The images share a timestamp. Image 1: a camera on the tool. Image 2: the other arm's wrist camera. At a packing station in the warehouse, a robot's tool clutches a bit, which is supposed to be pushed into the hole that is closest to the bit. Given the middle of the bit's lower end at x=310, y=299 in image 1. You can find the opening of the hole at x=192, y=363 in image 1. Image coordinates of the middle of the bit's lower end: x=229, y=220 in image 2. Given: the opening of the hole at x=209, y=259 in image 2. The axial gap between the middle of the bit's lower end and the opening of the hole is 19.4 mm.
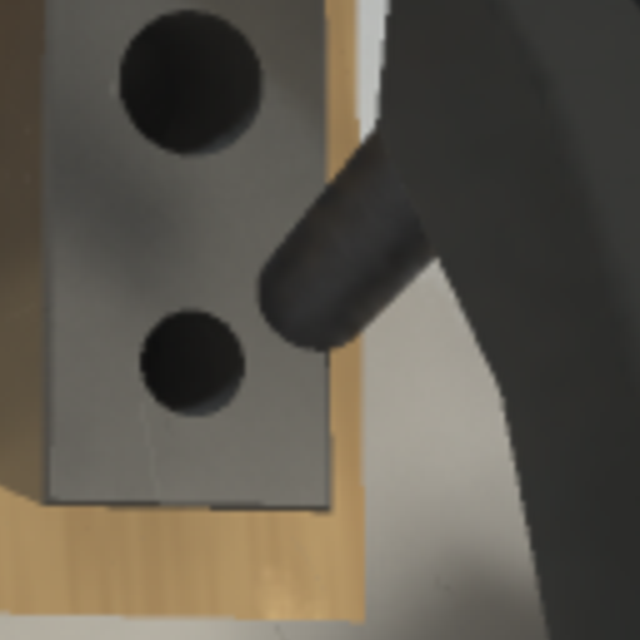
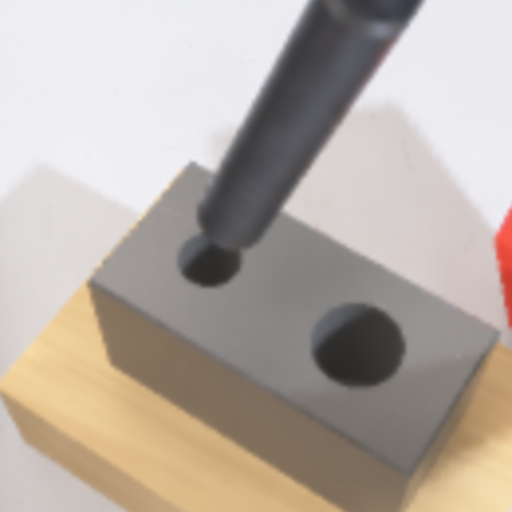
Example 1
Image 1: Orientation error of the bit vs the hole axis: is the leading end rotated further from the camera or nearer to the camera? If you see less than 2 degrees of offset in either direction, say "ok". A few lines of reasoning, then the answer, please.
Leading end at x=310, y=299
20 mm back along its center line: x=376, y=225
If it were straight, that would be at x=410, y=310
The difference has a component of 37.1 px nearer to the camera
At about 13.86 px/mm, that's 37.1 / 13.86 = 2.7 mm
Its rear end leans asin(2.7 / 20) = 8° that way, so its leading end points further from the camera
So: further
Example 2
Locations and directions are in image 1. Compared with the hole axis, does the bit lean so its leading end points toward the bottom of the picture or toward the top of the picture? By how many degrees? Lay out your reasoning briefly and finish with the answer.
Leading end at x=310, y=299
20 mm back along its center line: x=376, y=225
If it were straight, that would be at x=410, y=310
The difference has a component of 78.8 px toward the top of the picture
At about 14.05 px/mm, that's 78.8 / 14.05 = 5.6 mm
Its rear end leans asin(5.6 / 20) = 16° that way, so its leading end points toward the bottom of the picture
So: 16 degrees down
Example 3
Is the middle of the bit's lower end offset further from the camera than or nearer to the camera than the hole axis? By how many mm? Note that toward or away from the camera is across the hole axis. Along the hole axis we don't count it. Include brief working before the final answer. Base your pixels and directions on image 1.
Image 1: leading end at x=310, y=299, hole at x=192, y=363
Image 2: leading end at x=229, y=220, hole at x=209, y=259
Let g be the gap along the axis, d the offset away from image 1's camera, and s the offset downward in image 1
s ≈ -6.6 mm
In image 1 it looks 8.0 mm out along the axis: 0.3 g + 0.95 d + 0.04 s = 8.0
In image 2 it looks 4.4 mm out along the axis: 0.51 g - 0.6 d + 0.62 s = 4.4
Solving: g = 19.6 mm, d = 2.5 mm
So: 2.5 mm further
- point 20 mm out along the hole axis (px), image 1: x=272, y=379
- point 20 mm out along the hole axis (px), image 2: x=203, y=175
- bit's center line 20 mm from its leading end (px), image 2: x=282, y=135
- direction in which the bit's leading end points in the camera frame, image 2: [-0.31, 0.40, 0.86]
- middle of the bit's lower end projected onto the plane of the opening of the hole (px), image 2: x=233, y=298
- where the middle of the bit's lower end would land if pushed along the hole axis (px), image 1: x=230, y=290
